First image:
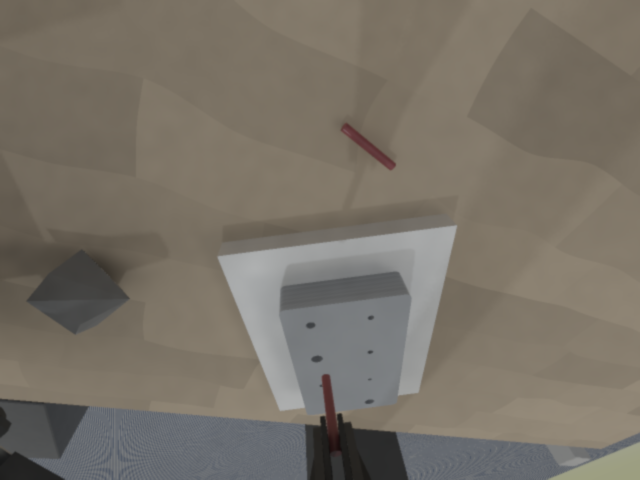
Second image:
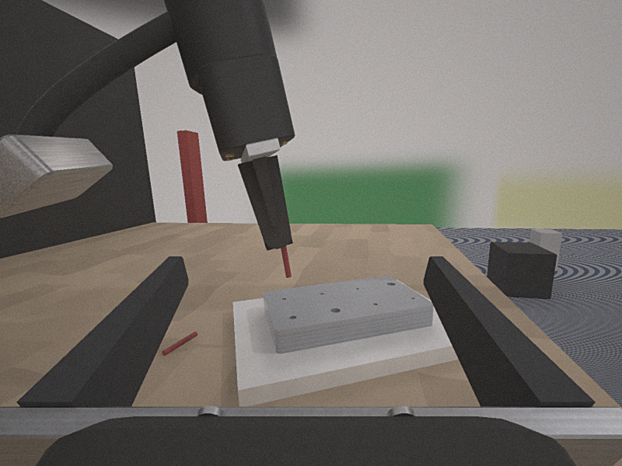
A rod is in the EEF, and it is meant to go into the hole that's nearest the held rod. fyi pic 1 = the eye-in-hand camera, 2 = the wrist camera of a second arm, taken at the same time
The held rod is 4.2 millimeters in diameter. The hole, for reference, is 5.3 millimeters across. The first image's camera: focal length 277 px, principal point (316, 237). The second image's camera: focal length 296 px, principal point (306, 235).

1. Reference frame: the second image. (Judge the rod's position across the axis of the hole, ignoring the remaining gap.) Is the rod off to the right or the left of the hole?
It's off to the left.
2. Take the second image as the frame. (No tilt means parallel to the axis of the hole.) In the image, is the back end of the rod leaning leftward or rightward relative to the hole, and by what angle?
Leftward, 7.0°
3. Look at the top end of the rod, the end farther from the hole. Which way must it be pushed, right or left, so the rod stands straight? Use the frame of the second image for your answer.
Right
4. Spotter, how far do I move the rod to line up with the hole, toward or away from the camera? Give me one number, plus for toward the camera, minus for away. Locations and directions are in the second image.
+5.1 mm
